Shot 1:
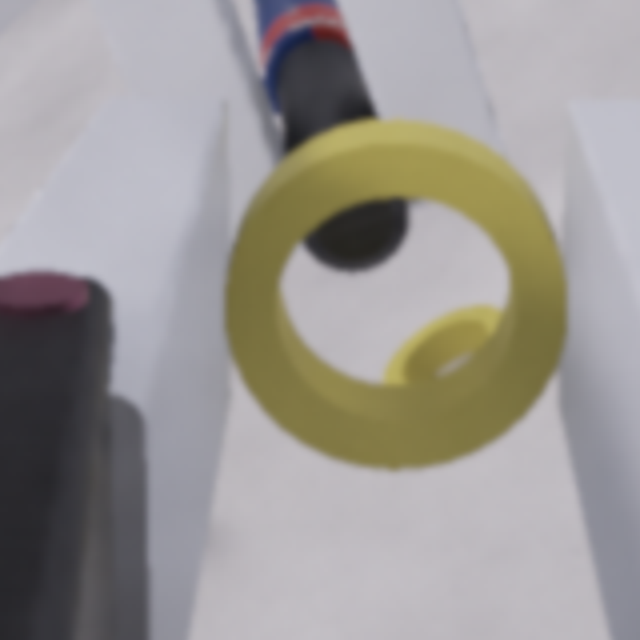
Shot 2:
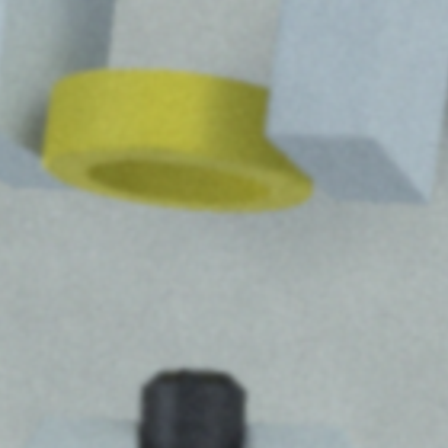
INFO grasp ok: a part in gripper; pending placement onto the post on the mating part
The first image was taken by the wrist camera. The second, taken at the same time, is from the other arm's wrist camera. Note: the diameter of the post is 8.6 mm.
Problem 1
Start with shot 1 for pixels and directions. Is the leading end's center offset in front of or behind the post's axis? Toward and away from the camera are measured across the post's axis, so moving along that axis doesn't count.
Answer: in front
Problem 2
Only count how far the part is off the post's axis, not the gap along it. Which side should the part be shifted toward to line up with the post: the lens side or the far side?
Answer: the far side
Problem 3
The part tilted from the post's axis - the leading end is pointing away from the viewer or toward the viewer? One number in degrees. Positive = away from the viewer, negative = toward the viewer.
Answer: +1
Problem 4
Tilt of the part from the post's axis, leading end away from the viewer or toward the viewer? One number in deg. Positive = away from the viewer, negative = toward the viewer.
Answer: +1
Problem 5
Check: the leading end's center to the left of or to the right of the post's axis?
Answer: right
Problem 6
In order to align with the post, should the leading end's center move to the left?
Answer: yes
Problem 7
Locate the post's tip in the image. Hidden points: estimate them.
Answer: (354, 223)
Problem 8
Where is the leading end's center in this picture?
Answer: (395, 277)
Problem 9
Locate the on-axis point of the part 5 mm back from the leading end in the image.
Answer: (395, 303)
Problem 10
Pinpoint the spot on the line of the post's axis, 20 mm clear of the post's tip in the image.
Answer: (377, 319)
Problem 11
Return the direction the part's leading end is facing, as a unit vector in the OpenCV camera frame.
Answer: [0.02, -0.22, 0.97]
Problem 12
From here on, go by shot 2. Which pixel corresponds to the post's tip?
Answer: (194, 373)
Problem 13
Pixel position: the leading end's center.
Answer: (177, 183)
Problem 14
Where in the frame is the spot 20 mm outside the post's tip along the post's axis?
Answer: (202, 131)
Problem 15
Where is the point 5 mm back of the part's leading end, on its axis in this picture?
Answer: (183, 123)
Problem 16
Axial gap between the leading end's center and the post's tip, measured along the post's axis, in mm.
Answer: 15.4 mm
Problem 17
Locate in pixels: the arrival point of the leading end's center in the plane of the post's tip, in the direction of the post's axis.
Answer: (170, 371)
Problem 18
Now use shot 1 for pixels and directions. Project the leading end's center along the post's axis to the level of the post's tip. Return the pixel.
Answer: (376, 208)
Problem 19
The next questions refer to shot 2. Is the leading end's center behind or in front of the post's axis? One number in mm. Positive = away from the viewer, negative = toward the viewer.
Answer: -0.6
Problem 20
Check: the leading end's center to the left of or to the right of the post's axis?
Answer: left
